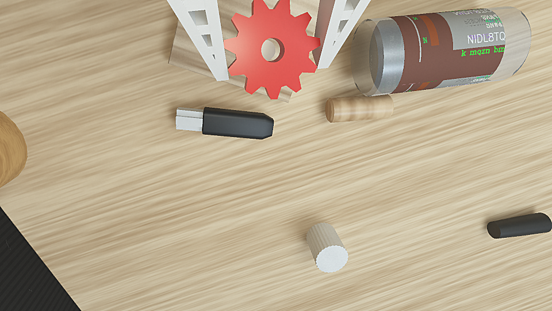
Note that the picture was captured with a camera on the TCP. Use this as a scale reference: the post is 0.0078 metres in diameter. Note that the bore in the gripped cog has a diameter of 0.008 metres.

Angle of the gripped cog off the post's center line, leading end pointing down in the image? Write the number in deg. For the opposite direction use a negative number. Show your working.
Leading end at [269, 49]
10 mm back along its center line: [272, 50]
If it were straight, that would be at [273, 51]
The difference has a component of 1.3 px up in the image
At about 3.1 px/mm, that's 1.3 / 3.1 = 0.4 mm
Its tail end leans asin(0.4 / 10) = 2° that way, so its leading end points down in the image
=> 2

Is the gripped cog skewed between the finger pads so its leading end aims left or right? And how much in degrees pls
1° right

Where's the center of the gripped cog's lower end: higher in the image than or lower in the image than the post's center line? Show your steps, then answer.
Leading end at [269, 49], post at [265, 50]
Gap along the axis ≈ 10.6 mm
Pushed straight on, it lands at [265, 48]
Its miss has a component of 2.2 px up in the image
Scale that way ≈ 2.63 px/mm
Offset = 2.2 / 2.63 = 0.8 mm
=> higher

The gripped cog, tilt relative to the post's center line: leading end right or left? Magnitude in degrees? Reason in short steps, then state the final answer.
Leading end at [269, 49]
10 mm back along its center line: [272, 50]
If it were straight, that would be at [273, 51]
The difference has a component of 0.4 px left
At about 2.91 px/mm, that's 0.4 / 2.91 = 0.1 mm
Its tail end leans asin(0.1 / 10) = 1° that way, so its leading end points right
=> 1° right

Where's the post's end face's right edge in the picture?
[275, 50]

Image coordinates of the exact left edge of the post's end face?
[256, 50]

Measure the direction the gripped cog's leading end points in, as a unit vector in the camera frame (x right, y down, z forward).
[-0.14, -0.33, 0.93]

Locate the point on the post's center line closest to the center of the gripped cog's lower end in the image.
[269, 52]

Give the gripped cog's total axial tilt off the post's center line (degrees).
3
